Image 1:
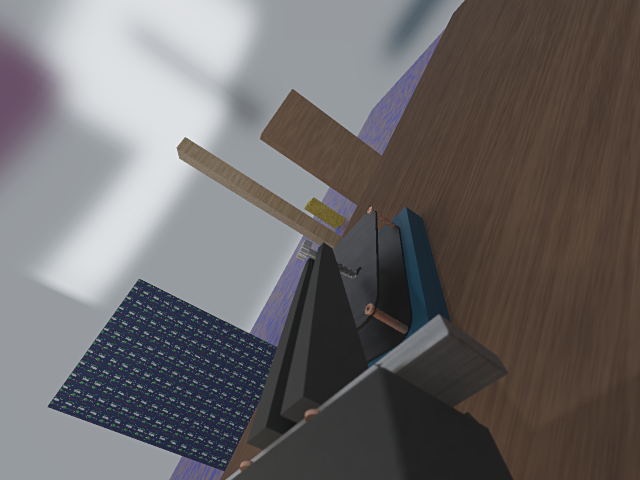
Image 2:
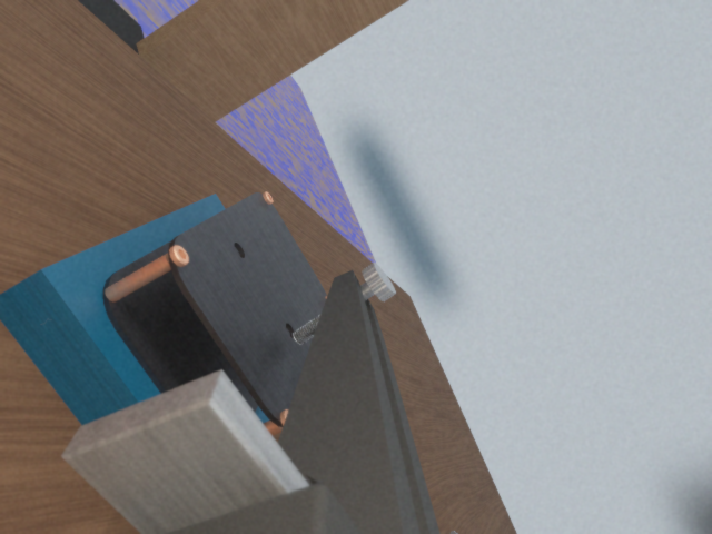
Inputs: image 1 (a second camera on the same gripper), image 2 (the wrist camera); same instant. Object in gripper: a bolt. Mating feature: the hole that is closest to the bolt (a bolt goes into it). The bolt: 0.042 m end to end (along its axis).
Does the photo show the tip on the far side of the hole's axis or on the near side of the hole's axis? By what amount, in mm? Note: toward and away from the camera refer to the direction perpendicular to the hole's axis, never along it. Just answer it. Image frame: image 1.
8.2 mm to the near side

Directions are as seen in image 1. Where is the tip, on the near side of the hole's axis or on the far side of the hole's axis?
near side

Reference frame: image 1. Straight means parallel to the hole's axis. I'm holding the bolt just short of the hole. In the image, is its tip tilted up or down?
Up

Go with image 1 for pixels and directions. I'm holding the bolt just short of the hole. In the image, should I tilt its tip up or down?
Down

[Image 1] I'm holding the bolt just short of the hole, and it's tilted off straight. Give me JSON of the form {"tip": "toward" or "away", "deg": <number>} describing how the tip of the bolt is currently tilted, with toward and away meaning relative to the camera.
{"tip": "toward", "deg": 5.9}

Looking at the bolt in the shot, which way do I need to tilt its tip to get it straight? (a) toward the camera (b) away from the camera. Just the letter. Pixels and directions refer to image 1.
b
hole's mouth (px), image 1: (358, 271)
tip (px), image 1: (354, 275)
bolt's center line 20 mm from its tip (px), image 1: (329, 262)
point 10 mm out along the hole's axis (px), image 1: (347, 264)
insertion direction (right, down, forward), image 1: [0.83, 0.51, 0.23]
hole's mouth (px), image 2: (290, 330)
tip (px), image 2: (297, 338)
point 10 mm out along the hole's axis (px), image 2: (311, 320)
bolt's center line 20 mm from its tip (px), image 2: (337, 310)
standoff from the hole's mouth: 4.1 mm
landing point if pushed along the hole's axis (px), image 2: (288, 343)
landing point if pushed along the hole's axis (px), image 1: (359, 278)

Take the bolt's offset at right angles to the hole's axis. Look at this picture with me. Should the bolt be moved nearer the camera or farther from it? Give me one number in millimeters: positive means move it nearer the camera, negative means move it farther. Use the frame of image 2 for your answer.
-8.1 mm

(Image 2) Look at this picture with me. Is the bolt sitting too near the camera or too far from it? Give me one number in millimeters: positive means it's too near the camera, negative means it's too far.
+8.1 mm
